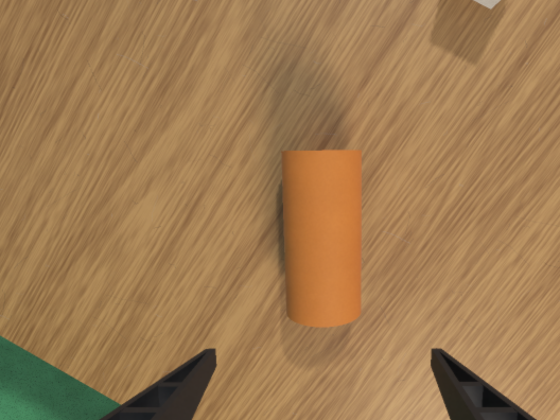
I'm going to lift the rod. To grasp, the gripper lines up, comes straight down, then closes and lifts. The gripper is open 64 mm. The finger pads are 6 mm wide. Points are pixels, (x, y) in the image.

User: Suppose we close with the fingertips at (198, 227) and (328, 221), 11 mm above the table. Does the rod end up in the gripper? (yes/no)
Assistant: no
